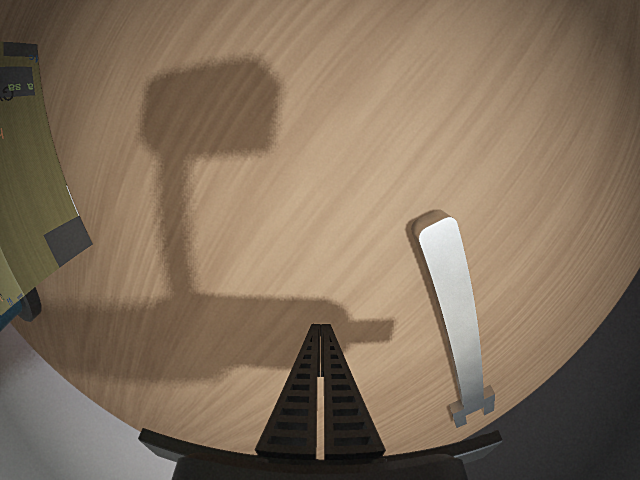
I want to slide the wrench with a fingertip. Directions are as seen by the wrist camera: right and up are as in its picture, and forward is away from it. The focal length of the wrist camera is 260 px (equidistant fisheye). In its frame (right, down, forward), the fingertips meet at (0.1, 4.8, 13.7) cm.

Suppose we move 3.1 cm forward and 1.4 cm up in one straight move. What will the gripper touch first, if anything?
The table
